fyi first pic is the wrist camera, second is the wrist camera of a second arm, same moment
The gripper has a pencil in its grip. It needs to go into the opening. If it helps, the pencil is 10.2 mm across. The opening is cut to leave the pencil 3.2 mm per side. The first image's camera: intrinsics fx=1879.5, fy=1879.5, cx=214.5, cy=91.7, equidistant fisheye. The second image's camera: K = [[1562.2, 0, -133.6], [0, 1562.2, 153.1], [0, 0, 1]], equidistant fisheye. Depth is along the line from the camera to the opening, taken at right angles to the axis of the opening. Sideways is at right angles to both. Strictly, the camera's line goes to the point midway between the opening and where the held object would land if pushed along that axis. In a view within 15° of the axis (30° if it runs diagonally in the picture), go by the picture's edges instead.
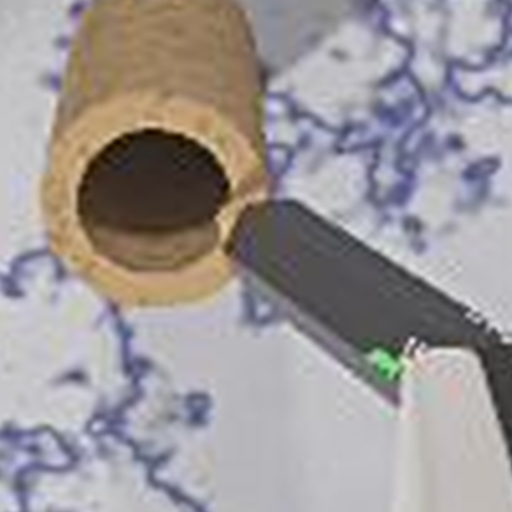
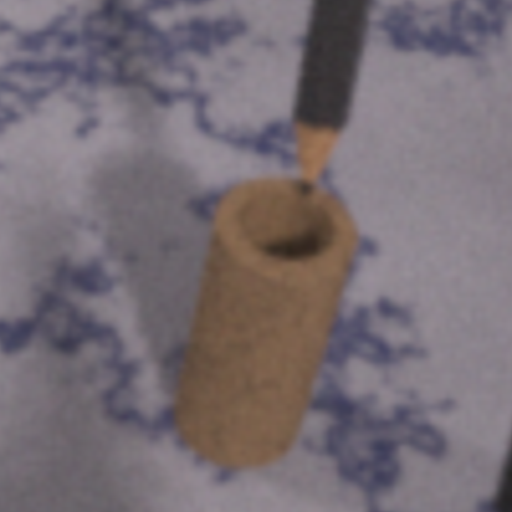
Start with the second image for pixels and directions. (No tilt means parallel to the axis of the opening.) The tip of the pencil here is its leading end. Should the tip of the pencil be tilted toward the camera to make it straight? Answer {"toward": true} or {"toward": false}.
{"toward": false}
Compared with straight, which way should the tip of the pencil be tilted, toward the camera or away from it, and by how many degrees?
Away from the camera, 21°
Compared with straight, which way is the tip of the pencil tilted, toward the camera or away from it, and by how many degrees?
Toward the camera, 21°
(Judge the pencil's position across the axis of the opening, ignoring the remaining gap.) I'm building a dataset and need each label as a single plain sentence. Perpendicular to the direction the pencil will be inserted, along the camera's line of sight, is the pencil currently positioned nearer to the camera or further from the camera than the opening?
It is positioned further from the camera.
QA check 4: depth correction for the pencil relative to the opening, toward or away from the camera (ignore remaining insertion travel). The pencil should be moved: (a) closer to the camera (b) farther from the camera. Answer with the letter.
a
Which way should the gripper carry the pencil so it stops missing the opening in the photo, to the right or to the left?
It should carry it to the left.
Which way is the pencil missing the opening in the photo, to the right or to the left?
It's missing it to the right.
